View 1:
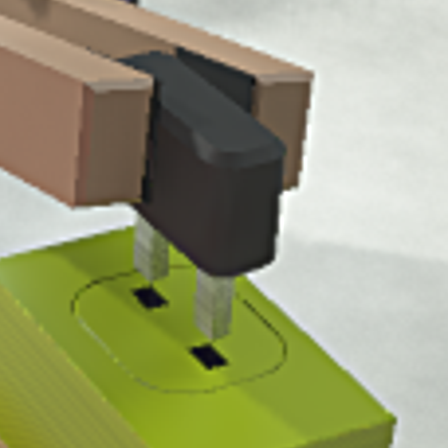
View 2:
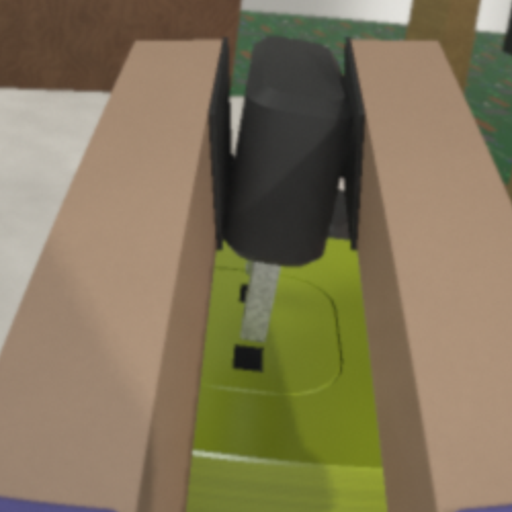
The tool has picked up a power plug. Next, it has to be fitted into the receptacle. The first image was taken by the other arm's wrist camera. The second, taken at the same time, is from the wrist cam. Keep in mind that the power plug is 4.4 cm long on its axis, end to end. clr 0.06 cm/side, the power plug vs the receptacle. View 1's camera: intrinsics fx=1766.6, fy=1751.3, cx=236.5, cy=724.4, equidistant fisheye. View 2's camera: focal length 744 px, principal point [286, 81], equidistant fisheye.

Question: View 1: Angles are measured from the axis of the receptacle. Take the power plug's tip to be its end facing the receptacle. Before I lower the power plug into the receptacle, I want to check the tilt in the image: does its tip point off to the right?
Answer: Yes
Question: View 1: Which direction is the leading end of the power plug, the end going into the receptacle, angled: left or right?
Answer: right
